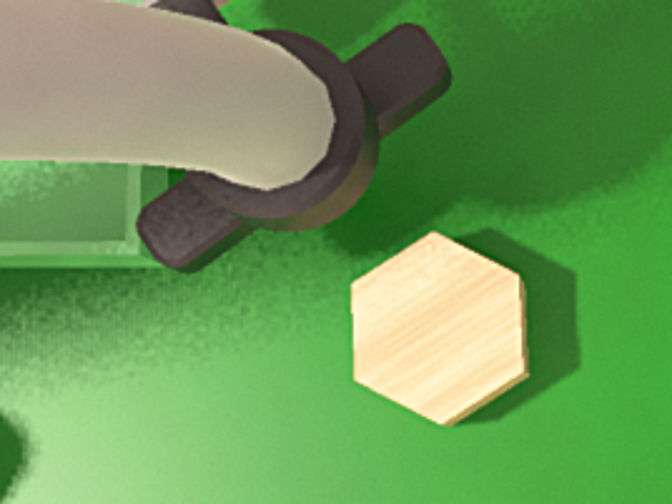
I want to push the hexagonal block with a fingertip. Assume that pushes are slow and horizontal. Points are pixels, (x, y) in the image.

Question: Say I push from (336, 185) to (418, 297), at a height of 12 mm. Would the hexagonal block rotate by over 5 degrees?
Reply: No.
